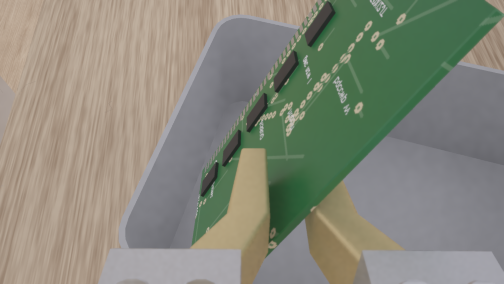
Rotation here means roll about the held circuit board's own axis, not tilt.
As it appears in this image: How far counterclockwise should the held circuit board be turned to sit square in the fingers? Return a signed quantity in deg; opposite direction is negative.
29.6

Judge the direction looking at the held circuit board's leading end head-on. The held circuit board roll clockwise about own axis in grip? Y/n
no

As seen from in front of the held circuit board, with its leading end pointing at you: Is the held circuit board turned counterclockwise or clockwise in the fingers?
counterclockwise

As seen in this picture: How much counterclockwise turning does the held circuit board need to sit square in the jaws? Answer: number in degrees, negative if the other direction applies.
29.6
